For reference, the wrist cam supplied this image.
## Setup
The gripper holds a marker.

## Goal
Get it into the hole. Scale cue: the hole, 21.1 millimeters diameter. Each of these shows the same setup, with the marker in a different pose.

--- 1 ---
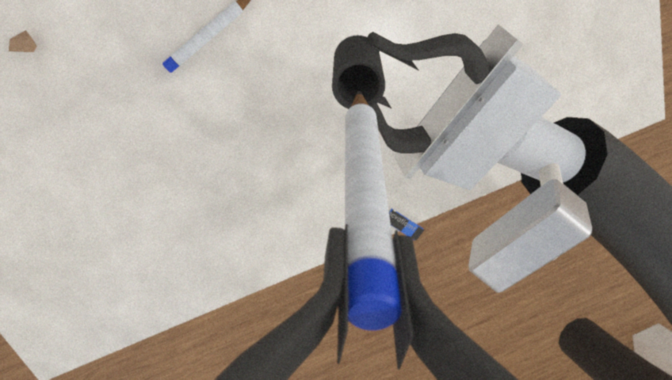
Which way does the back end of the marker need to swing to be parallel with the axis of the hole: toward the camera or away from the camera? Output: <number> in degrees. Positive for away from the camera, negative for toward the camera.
0
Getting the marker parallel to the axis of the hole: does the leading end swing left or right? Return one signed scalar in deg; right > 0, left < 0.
0
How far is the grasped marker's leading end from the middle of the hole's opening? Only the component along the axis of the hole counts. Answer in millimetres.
7.4 mm

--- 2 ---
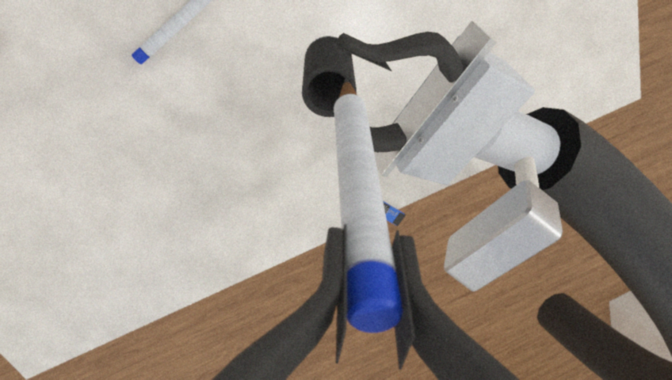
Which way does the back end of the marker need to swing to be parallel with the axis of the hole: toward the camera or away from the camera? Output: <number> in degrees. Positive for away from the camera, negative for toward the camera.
0
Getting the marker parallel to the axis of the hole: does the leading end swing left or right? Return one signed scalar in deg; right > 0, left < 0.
1
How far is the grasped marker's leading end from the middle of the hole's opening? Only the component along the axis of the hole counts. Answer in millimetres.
1.0 mm

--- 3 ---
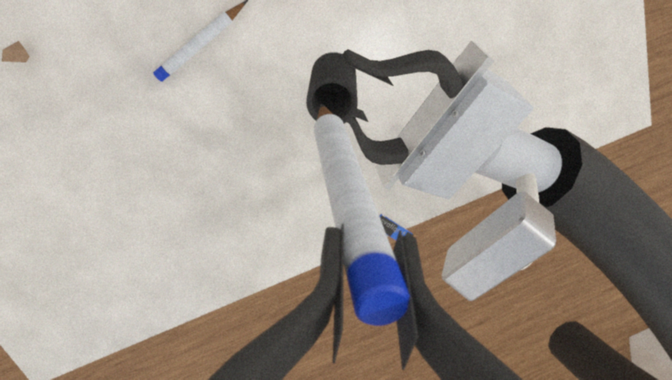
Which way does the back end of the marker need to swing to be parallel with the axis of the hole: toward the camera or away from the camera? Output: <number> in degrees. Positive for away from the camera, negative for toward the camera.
4
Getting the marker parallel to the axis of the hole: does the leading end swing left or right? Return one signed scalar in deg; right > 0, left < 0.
9
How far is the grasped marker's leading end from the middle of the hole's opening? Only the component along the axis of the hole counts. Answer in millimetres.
11.3 mm

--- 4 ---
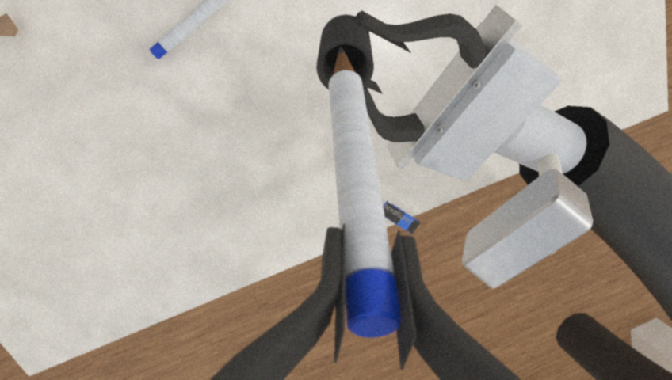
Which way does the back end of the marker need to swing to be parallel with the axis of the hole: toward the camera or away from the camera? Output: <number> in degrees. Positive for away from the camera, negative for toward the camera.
-11
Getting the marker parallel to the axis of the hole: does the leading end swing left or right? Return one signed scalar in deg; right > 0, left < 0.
4
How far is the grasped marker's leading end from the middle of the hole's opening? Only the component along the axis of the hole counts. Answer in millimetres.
1.6 mm

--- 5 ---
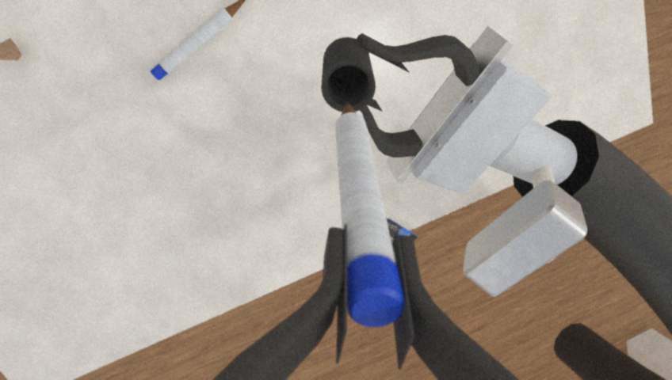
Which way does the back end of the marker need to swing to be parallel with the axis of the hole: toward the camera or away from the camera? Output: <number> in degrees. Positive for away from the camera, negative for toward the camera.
2
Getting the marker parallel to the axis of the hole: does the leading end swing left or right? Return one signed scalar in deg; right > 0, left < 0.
2
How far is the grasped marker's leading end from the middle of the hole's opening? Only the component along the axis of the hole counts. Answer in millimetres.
3.6 mm

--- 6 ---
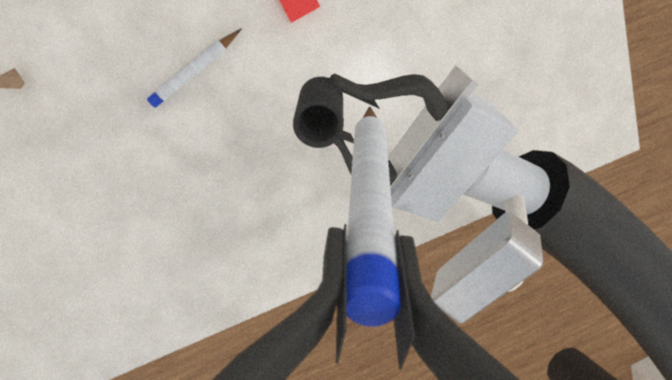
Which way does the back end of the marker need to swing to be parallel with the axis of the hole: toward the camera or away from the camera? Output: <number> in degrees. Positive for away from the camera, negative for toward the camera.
1
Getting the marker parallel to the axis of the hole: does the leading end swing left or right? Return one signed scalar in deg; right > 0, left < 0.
-3
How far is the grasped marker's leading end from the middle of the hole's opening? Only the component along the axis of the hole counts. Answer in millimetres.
7.2 mm

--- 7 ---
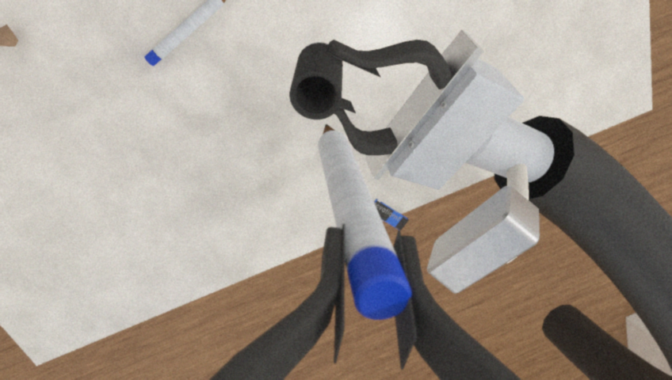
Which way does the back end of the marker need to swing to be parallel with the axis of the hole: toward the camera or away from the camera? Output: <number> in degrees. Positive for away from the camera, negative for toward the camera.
13
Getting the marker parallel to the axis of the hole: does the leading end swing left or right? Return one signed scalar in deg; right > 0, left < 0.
7
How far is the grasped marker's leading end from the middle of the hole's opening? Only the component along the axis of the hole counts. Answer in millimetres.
11.4 mm

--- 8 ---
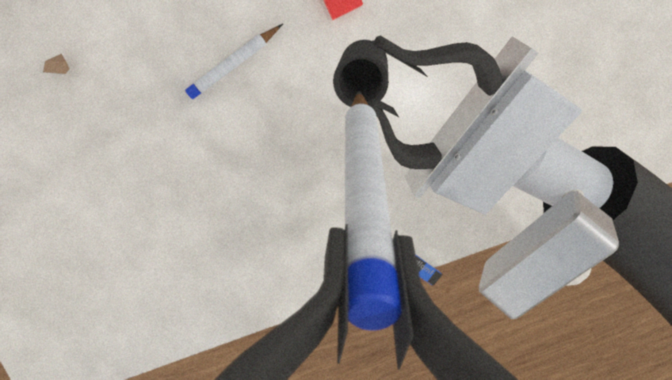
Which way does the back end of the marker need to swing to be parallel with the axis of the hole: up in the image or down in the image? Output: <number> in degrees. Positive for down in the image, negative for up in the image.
-8
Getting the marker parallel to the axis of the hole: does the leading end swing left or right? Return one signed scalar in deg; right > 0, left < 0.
4
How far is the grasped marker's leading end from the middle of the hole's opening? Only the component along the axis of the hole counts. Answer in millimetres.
Hard to tell from nearly end-on: probably 0 to 7 mm. A side view would help.
